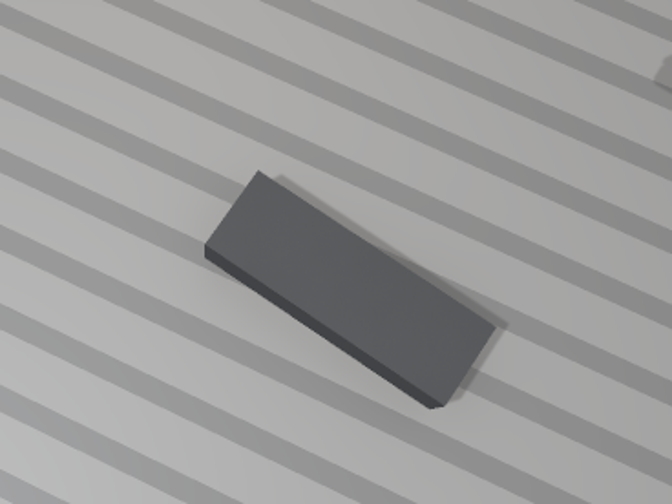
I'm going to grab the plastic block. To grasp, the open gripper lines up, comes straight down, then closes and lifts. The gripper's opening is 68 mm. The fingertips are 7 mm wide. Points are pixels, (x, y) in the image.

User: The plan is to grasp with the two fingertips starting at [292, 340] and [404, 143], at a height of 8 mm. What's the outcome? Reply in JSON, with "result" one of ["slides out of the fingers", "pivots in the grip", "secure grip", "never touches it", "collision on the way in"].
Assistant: {"result": "secure grip"}
